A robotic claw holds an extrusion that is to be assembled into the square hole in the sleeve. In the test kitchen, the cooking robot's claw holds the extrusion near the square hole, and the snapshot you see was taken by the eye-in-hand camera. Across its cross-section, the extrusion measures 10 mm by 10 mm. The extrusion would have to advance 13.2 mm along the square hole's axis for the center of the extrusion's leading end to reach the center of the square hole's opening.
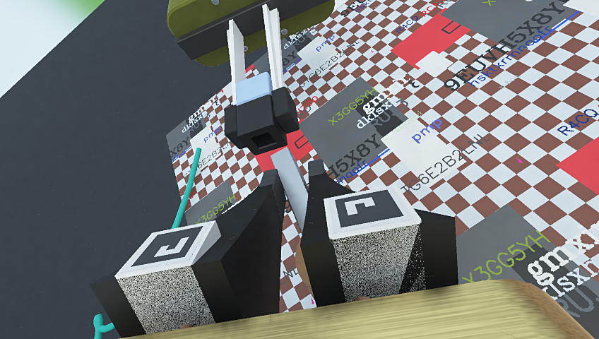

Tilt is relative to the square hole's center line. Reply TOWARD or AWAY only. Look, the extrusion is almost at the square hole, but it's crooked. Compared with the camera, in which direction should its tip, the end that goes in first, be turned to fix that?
TOWARD

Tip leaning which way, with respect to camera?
Away from the camera.

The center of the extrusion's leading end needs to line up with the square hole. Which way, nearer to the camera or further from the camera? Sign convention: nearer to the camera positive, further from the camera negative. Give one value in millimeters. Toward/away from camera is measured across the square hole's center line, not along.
-3.5

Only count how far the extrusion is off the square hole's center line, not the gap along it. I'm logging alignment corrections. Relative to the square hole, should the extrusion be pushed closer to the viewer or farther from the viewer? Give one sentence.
It should be pushed farther from the viewer.

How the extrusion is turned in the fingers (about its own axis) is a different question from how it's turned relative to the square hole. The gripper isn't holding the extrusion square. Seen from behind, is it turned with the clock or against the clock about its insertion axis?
It's turned against the clock.

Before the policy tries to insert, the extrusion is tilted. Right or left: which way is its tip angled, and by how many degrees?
Left, 13 degrees

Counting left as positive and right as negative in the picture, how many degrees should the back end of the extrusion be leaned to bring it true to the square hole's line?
13°

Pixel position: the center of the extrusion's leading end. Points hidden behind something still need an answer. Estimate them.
(282,156)

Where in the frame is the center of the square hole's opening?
(263,141)

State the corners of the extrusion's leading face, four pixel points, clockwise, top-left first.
(269,156), (287,146), (294,156), (277,165)

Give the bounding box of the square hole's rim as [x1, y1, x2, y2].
[250, 132, 276, 148]

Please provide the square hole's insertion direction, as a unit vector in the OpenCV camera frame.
[-0.13, -0.86, 0.49]

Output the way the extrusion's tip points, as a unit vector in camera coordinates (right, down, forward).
[-0.34, -0.77, 0.54]

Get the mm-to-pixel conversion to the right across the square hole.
1.9

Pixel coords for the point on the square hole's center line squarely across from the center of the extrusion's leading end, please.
(265,161)

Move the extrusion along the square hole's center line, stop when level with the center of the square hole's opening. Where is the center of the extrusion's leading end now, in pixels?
(279,135)
